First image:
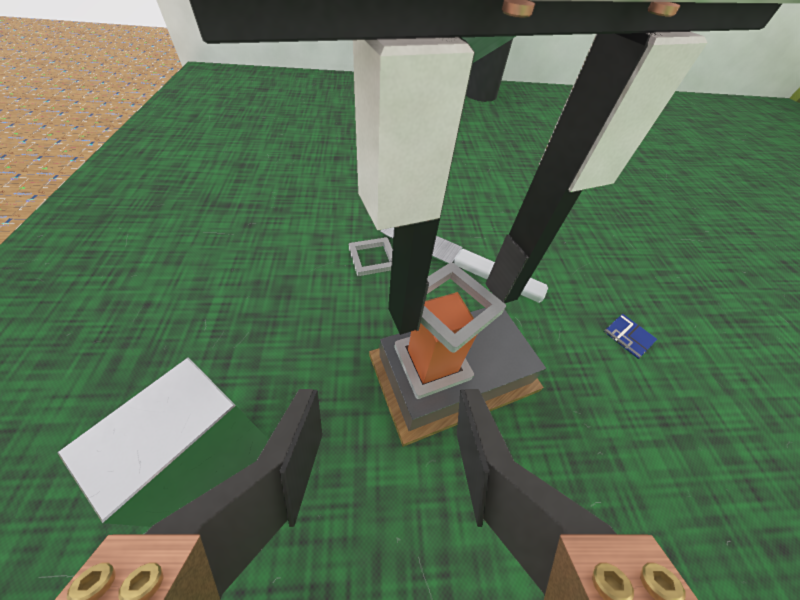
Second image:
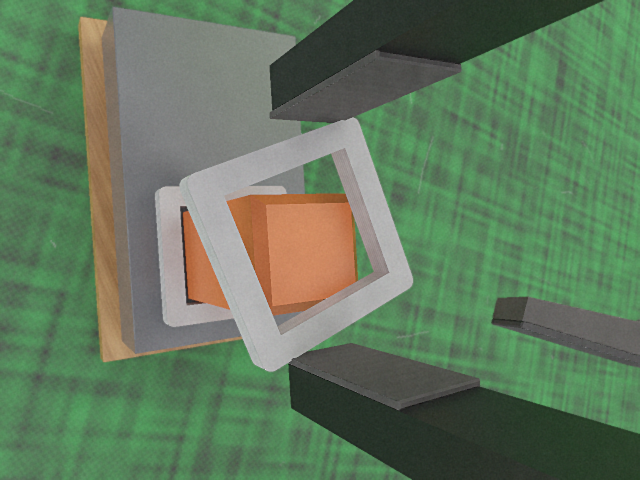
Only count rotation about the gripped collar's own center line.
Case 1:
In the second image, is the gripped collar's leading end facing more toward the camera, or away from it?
away
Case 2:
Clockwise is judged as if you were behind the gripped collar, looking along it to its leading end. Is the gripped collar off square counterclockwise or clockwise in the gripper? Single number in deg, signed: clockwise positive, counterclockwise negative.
-20
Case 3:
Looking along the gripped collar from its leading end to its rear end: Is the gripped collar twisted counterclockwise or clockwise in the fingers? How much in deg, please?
clockwise, 20°
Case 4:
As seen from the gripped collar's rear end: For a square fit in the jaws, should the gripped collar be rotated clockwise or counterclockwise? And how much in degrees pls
clockwise, 20°
